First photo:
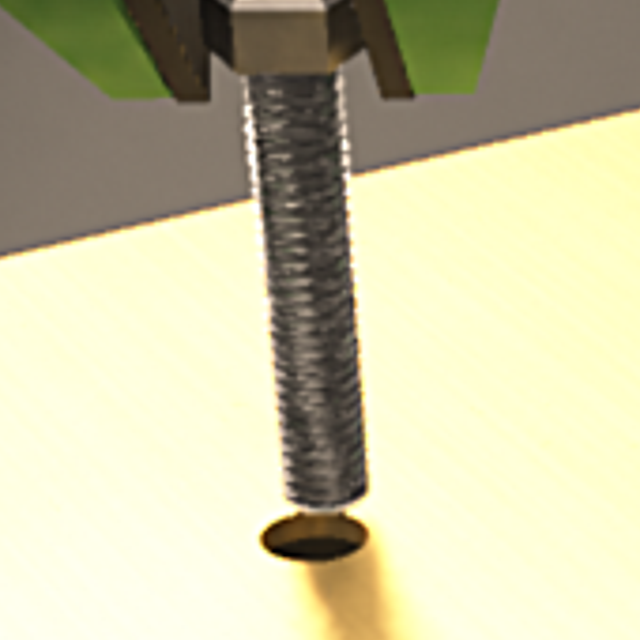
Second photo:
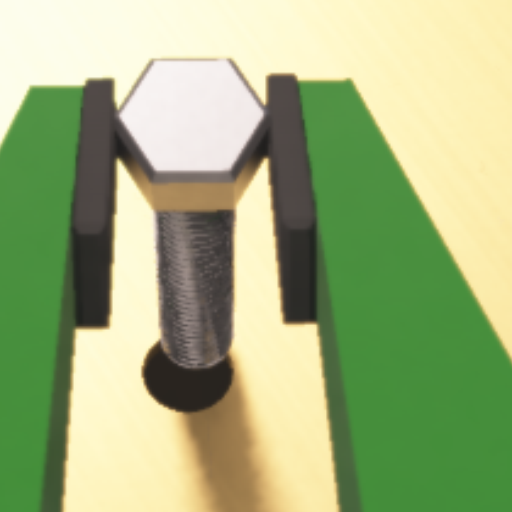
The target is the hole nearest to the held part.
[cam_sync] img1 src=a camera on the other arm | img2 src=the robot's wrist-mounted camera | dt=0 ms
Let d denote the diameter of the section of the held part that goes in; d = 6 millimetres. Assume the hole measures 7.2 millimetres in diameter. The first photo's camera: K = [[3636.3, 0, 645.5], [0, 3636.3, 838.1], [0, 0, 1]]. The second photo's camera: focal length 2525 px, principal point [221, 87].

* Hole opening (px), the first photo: [313, 536]
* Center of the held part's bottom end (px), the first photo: [326, 493]
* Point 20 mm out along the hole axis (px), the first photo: [292, 247]
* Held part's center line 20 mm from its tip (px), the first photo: [303, 212]
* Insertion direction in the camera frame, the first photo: [0.02, 0.84, 0.55]
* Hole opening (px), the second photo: [187, 371]
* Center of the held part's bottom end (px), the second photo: [196, 335]
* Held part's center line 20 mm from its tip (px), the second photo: [194, 222]
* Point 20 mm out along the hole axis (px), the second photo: [183, 244]
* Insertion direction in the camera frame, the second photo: [0.00, 0.55, 0.84]
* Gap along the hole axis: 2 mm
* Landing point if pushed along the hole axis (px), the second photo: [197, 347]
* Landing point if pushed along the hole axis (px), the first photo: [328, 521]
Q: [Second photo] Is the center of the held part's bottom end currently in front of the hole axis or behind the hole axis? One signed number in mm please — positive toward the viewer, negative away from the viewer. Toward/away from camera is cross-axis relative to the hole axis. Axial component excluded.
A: -2
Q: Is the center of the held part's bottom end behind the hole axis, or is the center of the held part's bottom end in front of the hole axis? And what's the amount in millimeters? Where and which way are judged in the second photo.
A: 2 mm behind
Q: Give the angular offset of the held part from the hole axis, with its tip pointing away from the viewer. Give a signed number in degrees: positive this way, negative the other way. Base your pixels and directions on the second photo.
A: 4.1
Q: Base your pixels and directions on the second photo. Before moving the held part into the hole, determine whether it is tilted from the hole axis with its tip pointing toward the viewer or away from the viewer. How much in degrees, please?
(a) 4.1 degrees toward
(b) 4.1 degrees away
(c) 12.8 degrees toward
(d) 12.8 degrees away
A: b
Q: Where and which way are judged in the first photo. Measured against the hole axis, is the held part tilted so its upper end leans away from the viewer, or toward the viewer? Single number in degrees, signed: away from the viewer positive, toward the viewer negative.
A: -4.0
